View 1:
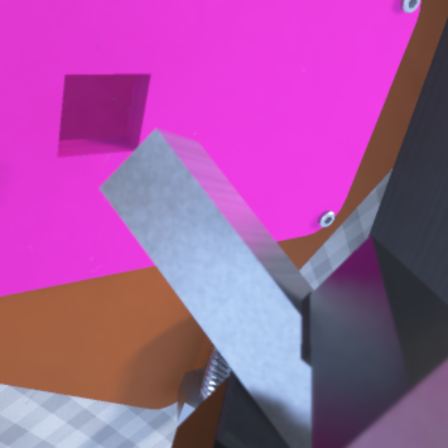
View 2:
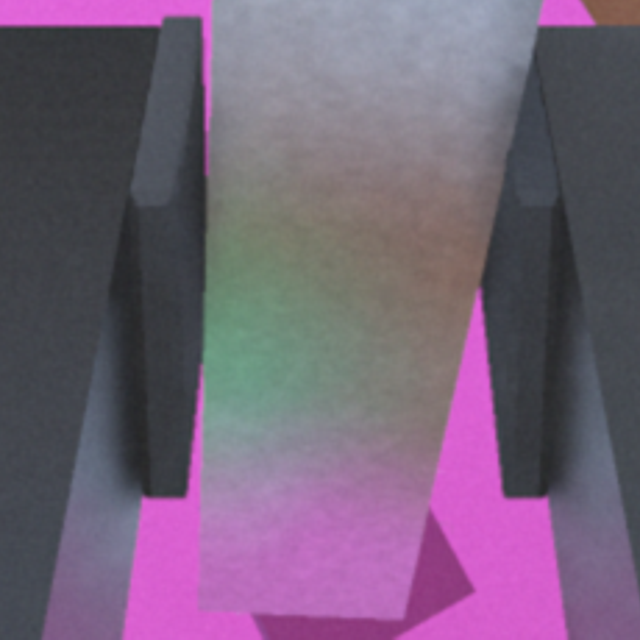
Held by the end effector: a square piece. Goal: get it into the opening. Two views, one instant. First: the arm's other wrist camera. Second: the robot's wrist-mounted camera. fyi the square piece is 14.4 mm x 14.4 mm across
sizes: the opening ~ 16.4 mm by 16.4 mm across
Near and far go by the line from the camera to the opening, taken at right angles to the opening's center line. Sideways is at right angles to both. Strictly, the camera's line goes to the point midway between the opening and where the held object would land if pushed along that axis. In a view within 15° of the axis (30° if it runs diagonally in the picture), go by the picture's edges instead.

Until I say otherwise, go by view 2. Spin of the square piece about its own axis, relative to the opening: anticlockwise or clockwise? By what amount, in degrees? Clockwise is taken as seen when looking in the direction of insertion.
29.0° clockwise
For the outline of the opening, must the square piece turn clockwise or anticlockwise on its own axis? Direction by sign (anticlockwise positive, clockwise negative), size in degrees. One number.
29.0
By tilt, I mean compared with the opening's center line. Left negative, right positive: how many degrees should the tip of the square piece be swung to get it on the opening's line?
9.4°
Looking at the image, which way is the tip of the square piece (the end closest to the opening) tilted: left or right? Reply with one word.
left
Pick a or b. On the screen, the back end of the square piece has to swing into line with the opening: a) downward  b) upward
a
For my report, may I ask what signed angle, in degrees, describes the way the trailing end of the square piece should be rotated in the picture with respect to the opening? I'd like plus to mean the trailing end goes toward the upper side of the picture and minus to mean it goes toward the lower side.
-17.8°
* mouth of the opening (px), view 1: (104, 115)
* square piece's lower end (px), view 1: (150, 164)
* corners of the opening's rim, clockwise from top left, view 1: (64, 74), (151, 73), (137, 150), (57, 157)
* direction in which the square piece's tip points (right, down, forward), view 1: [-0.60, -0.78, 0.17]
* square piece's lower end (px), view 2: (303, 518)
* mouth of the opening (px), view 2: (334, 549)
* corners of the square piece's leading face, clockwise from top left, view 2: (209, 422), (403, 430), (403, 619), (197, 611)
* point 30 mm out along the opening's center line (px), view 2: (285, 507)
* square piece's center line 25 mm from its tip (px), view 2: (323, 352)
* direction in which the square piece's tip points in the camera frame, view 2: [-0.06, 0.62, 0.78]
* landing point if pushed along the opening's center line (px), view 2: (329, 540)
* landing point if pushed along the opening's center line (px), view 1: (108, 115)
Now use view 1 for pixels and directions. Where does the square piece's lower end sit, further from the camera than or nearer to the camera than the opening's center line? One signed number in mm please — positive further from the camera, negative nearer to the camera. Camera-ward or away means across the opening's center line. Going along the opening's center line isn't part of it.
0.5
